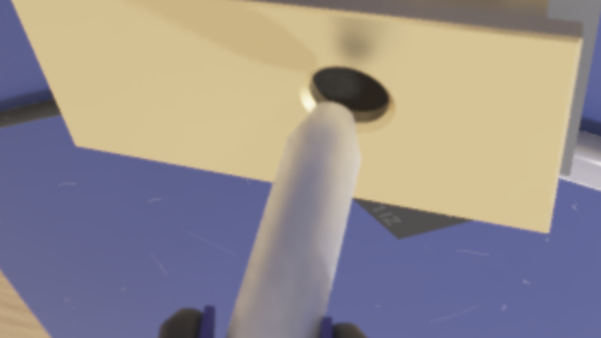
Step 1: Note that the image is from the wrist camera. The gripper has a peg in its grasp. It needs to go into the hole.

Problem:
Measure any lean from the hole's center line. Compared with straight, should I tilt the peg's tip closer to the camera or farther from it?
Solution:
Farther from the camera.
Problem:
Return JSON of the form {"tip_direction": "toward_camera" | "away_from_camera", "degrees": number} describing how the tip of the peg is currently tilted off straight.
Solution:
{"tip_direction": "toward_camera", "degrees": 2}
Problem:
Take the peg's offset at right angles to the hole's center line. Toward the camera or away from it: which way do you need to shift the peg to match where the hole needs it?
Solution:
Away
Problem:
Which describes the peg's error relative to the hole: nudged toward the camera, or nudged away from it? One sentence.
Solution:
It's nudged toward the camera.
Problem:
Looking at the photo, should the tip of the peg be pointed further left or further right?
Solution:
It should be pointed further right.
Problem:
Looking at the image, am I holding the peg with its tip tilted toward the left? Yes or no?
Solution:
Yes
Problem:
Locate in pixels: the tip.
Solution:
(332, 115)
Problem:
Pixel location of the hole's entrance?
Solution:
(346, 100)
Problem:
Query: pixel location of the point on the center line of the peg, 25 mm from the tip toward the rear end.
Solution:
(276, 324)
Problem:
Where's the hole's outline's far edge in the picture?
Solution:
(338, 125)
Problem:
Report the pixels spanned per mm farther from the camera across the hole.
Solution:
5.3
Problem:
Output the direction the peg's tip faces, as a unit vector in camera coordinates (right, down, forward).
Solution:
[0.27, -0.69, 0.67]
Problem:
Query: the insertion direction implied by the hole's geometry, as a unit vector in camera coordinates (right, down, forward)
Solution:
[0.31, -0.65, 0.69]
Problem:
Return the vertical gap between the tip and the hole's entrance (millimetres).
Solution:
5.5 mm
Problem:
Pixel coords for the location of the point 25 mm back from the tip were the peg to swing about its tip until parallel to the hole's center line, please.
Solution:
(266, 316)
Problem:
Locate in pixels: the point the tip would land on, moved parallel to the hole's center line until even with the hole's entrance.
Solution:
(344, 81)
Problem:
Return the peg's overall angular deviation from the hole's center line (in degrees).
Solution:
3°
